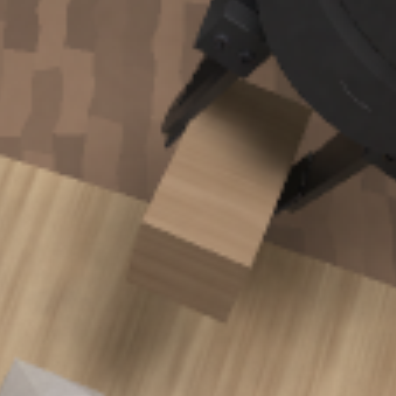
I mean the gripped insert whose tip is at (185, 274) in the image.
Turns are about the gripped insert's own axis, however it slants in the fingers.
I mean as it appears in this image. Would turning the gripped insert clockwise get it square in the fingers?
yes

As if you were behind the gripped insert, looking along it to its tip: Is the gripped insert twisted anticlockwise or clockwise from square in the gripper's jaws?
clockwise
